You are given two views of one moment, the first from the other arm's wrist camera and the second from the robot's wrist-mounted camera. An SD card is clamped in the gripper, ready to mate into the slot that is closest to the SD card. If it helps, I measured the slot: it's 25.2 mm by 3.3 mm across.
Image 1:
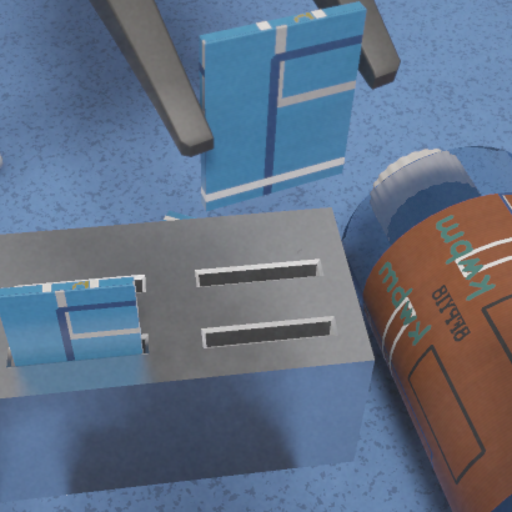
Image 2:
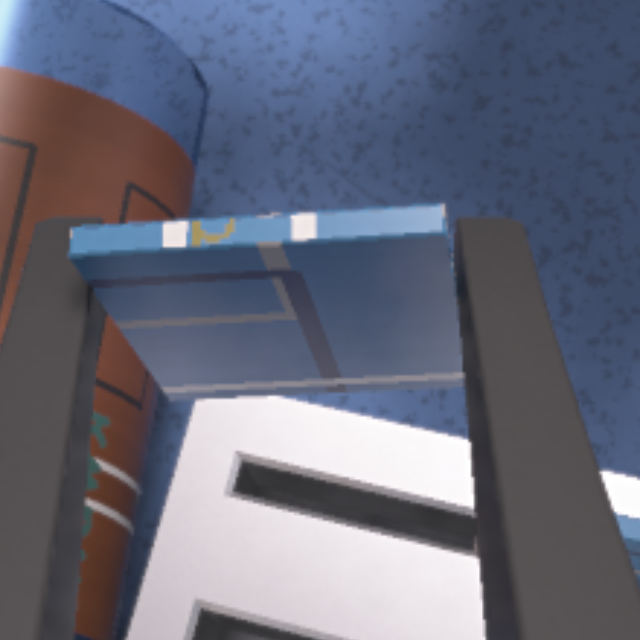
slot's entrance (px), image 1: [270, 331]
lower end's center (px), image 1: [273, 188]
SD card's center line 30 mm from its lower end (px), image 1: [284, 33]
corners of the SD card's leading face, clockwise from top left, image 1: [201, 203], [336, 166], [342, 174], [206, 212]
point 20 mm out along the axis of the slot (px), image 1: [273, 265]
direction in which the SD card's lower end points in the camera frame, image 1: [-0.03, 0.72, 0.69]
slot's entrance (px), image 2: [353, 503]
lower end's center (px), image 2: [318, 381]
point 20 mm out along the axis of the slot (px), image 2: [331, 455]
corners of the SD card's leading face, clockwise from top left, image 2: [171, 376], [468, 361], [470, 387], [170, 401]
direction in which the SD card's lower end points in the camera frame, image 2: [0.15, 0.49, 0.86]
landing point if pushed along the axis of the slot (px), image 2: [366, 494]
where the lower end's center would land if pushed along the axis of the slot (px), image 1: [265, 337]

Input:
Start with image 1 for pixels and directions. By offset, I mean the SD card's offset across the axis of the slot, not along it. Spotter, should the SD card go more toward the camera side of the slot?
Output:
No

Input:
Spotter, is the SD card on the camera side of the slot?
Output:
Yes

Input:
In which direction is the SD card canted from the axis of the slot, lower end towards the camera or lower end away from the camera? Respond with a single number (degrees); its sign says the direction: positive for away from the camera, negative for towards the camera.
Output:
1

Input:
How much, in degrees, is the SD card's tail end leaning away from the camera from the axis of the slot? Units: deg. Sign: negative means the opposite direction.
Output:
-1

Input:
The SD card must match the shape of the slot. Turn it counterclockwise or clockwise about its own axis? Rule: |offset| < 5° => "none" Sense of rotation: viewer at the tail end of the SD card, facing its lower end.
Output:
clockwise

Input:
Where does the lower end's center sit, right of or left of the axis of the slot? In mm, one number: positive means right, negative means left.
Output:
-0.8

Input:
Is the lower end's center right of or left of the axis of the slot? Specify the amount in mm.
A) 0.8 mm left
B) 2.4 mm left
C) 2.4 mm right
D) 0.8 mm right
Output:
A
